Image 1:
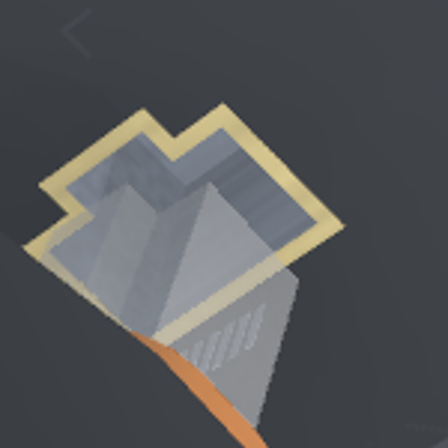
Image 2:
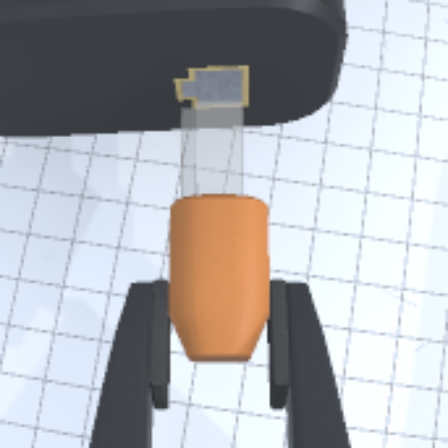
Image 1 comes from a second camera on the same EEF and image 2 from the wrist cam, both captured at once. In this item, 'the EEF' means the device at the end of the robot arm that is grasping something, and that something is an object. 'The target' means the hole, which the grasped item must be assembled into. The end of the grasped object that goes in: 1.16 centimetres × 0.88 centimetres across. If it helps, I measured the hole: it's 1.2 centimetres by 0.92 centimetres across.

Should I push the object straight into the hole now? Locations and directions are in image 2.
Not yet. Tilt the object's back end 2° closer to the camera, pivoting on its leading end. Then push it straight in.
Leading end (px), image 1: (165, 284)
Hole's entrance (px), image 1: (181, 237)
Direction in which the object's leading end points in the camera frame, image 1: [0.27, -0.48, 0.84]
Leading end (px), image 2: (219, 114)
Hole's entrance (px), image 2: (219, 88)
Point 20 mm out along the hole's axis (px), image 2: (223, 212)
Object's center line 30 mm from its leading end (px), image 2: (219, 311)
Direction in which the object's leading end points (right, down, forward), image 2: [-0.01, -0.97, 0.24]
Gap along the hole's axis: 4 mm
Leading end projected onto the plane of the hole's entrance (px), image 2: (218, 88)
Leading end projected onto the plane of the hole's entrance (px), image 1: (178, 235)
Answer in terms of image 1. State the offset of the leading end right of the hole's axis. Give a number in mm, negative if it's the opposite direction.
0
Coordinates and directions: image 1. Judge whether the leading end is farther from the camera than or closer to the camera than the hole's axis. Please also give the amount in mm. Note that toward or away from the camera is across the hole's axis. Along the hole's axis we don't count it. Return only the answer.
0 mm
